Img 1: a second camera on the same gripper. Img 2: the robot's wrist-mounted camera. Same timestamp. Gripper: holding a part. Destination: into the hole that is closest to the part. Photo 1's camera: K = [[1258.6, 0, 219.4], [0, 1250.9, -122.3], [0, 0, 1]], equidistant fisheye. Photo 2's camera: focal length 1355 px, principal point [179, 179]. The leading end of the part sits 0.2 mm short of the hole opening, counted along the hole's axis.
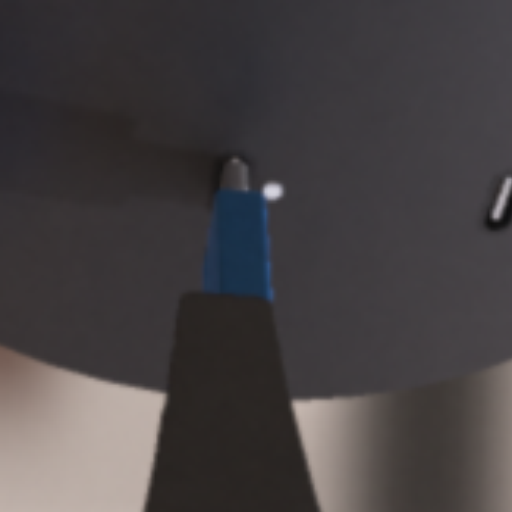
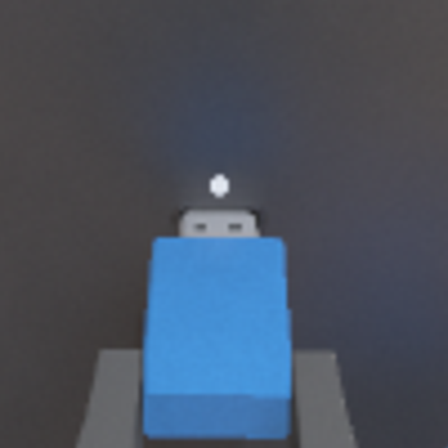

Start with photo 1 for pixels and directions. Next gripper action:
It's lined up and straight, so guide it straight in.
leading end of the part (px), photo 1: [231, 186]
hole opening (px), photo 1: [231, 186]
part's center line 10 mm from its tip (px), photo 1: [233, 252]
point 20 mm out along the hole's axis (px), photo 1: [235, 325]
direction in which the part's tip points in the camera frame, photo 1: [-0.01, -0.50, 0.87]
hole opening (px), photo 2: [219, 220]
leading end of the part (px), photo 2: [218, 221]
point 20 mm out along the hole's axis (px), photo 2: [219, 327]
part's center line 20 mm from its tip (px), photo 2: [217, 328]
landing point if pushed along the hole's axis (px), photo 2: [218, 220]
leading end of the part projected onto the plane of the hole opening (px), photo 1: [231, 185]

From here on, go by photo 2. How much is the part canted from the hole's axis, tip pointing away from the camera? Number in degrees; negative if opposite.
0
